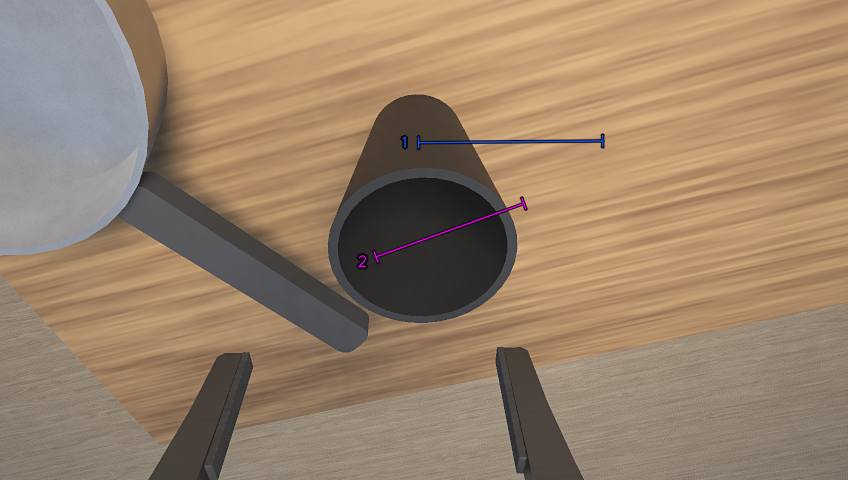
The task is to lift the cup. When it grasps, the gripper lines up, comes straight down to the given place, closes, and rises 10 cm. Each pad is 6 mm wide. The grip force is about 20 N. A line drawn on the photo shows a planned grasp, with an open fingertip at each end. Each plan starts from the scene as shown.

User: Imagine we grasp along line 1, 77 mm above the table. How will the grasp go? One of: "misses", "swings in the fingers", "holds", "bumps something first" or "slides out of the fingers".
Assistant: bumps something first

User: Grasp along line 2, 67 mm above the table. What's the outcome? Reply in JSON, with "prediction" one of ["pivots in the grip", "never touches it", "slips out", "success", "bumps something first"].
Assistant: {"prediction": "bumps something first"}
